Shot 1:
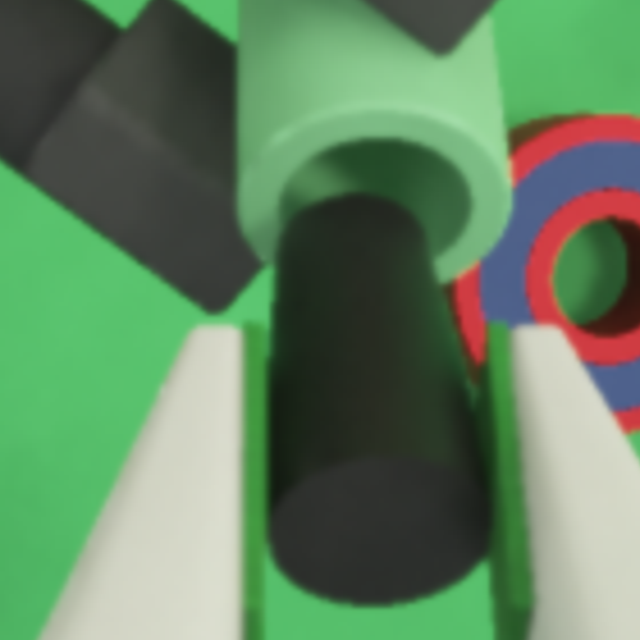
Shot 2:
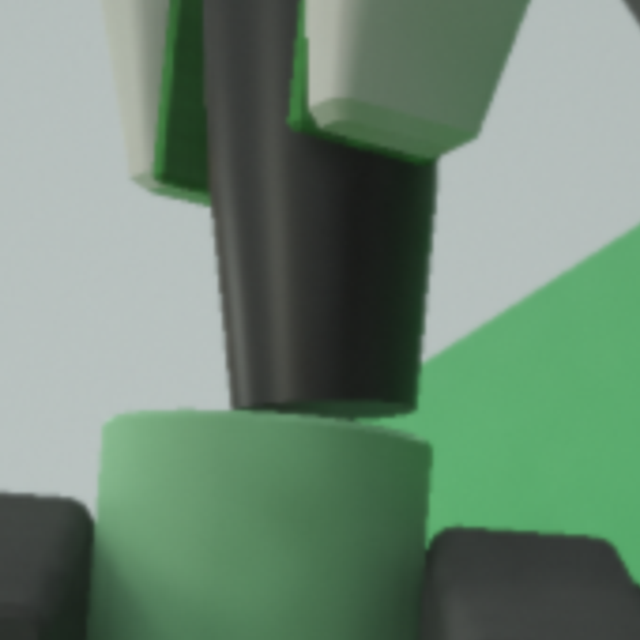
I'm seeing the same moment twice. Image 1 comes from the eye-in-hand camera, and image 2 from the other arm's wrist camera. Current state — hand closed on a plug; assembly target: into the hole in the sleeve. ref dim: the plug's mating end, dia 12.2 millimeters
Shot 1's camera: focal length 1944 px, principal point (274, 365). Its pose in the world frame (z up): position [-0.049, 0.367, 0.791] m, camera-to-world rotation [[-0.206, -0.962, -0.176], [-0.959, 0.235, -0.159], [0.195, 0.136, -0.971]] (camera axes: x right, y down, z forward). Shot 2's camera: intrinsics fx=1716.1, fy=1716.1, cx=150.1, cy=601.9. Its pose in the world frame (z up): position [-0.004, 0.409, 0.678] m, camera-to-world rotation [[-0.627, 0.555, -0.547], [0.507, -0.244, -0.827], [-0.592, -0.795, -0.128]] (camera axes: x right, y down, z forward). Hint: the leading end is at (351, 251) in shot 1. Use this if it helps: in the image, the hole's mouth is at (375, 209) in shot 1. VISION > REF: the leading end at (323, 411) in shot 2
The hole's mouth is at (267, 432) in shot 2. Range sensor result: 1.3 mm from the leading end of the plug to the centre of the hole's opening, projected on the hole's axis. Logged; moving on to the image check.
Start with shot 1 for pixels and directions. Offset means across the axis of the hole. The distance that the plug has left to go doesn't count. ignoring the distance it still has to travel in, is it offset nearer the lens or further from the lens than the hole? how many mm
further from the lens, 2 mm
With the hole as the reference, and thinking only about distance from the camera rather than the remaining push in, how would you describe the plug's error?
Further from the camera than the target
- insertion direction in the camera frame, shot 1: [-0.01, -0.75, 0.66]
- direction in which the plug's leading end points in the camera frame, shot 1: [-0.04, -0.70, 0.71]
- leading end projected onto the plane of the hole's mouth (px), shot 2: (321, 436)
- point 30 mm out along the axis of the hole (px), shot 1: (398, 596)
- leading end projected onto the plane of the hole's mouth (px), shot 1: (350, 237)
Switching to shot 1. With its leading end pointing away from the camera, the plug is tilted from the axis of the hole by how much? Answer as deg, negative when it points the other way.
+4
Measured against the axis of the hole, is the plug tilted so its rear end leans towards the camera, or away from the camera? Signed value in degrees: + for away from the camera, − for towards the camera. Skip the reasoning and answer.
-4
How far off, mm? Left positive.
2 mm
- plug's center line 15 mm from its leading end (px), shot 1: (368, 418)
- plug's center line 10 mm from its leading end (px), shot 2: (323, 224)
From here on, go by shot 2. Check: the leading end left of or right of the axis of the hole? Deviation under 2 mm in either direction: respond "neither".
right
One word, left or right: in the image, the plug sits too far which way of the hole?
right
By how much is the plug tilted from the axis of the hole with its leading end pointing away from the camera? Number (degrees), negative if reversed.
+1
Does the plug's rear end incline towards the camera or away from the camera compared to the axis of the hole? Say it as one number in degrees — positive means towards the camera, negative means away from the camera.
+1
